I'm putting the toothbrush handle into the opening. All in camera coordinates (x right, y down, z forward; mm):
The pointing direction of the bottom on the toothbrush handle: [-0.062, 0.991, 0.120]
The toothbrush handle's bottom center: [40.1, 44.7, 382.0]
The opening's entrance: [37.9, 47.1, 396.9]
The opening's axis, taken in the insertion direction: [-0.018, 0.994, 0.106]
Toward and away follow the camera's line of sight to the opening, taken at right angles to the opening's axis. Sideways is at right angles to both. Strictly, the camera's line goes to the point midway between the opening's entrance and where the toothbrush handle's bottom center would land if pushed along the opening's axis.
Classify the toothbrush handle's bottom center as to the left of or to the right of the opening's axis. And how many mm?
4 mm right
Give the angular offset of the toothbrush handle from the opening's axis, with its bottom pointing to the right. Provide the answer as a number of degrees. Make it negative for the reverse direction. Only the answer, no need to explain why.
-3
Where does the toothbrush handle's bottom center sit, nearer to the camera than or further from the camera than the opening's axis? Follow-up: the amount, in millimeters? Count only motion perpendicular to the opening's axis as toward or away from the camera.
14 mm nearer
